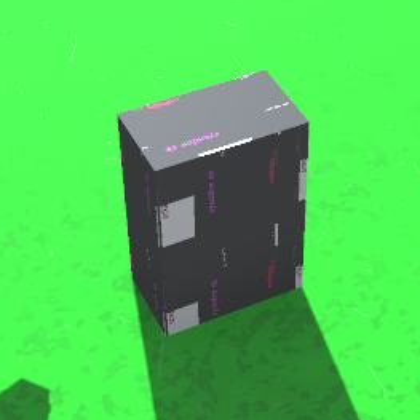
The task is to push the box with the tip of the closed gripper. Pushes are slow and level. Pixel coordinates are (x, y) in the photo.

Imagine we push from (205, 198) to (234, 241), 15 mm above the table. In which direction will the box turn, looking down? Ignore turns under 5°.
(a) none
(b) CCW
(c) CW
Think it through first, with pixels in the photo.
In the photo, it goes mostly down.
The center of mass is at (214, 205). Projected to the push's height, it's at (216, 259).
The push's line passes right of the center of mass.
Pushing down, right of the center of mass, turns it clockwise.
Answer: c
